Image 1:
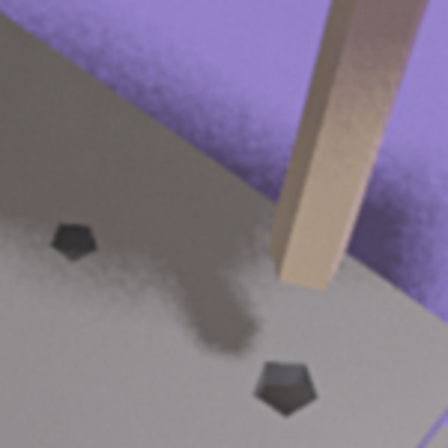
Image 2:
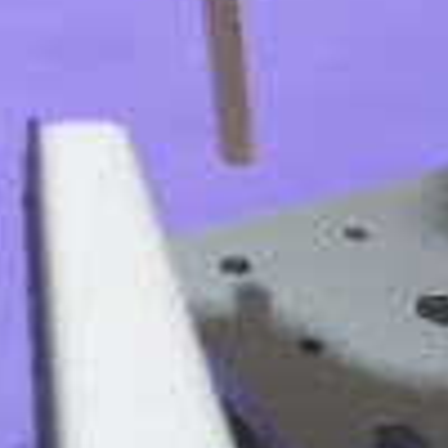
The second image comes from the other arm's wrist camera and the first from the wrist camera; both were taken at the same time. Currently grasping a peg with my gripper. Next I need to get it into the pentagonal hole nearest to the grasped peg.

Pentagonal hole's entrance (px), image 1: [285, 387]
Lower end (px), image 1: [304, 260]
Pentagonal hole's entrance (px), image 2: [235, 265]
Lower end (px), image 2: [237, 158]
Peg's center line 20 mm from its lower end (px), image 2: [227, 69]
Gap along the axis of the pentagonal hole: 26.0 mm
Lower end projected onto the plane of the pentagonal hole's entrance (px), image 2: [231, 266]
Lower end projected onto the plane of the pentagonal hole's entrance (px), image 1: [291, 381]

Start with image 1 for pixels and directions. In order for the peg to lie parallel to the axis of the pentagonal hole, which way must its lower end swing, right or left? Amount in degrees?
Right, 6 deg

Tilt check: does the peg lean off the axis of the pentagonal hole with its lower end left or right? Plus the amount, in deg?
Left, 6 deg

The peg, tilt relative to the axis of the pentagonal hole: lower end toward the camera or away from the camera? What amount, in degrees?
Toward, 5 deg

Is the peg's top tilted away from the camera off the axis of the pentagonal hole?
Yes

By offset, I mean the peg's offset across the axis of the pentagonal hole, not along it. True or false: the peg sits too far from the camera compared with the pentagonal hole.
True
